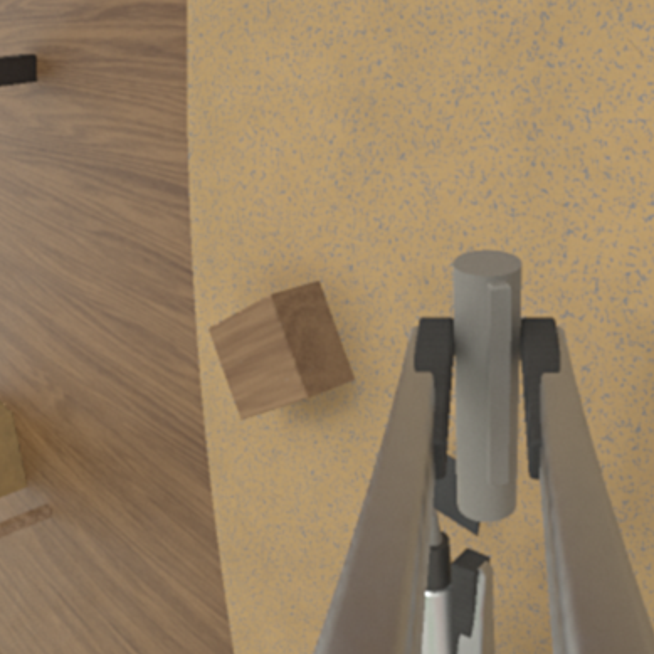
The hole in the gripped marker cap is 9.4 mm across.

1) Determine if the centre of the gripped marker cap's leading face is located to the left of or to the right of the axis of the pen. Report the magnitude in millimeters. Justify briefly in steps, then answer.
Leading end at (487, 504), pen at (431, 512)
Gap along the axis ≈ 6.6 mm
Pushed straight on, it lands at (487, 528)
Its miss has a component of 54.8 px to the right
Scale that way ≈ 4.65 px/mm
Offset = 54.8 / 4.65 = 11.8 mm
=> right, 11.8 mm
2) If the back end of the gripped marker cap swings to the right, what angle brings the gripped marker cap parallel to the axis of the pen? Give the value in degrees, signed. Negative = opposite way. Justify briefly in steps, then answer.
Leading end at (487, 504)
50 mm back along its center line: (487, 283)
If it were straight, that would be at (487, 283)
The difference has a component of 0.0 px to the right
At about 5.58 px/mm, that's 0.0 / 5.58 = 0.0 mm
Its back end leans asin(0.0 / 50) = 0° that way
=> 0
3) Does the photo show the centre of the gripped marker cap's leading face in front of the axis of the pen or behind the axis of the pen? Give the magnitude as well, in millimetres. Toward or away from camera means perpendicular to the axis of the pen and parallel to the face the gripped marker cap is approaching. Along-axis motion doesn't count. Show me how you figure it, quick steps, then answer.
Leading end at (487, 504), pen at (431, 512)
Gap along the axis ≈ 6.6 mm
Pushed straight on, it lands at (487, 528)
Its miss has a component of 17.1 px toward the viewer
Scale that way ≈ 2.94 px/mm
Offset = 17.1 / 2.94 = 5.8 mm
=> in front, 5.8 mm
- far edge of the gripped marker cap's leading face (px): (485, 486)
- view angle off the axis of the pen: 51 degrees
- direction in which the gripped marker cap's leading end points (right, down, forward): [-0.01, 0.89, 0.46]
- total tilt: 0 degrees
